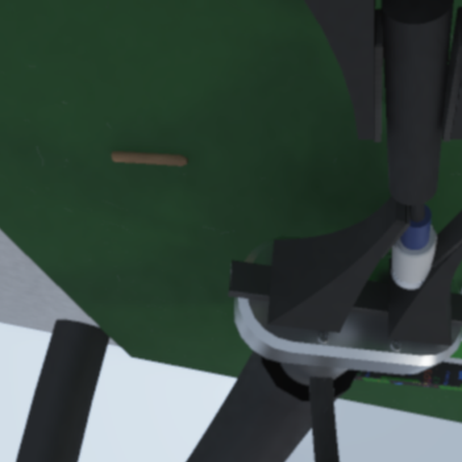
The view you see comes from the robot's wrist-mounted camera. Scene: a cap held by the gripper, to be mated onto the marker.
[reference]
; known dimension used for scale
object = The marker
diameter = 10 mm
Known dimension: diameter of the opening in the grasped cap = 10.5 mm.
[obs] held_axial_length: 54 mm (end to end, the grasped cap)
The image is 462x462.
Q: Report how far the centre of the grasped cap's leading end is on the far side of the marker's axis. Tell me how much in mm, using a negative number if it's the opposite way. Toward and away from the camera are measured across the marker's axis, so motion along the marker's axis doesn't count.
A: 0.2
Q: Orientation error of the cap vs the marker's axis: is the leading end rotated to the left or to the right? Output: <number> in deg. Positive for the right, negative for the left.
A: 2
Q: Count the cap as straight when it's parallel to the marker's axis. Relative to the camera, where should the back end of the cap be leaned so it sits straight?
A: Toward the camera
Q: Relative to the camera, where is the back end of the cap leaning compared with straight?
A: Away from the camera
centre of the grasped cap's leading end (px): (413, 186)
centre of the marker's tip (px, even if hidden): (418, 198)
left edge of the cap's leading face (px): (389, 185)
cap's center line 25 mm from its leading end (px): (414, 117)
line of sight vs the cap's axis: 39 deg
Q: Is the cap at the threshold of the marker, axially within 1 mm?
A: no
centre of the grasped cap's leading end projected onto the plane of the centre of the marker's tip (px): (412, 197)
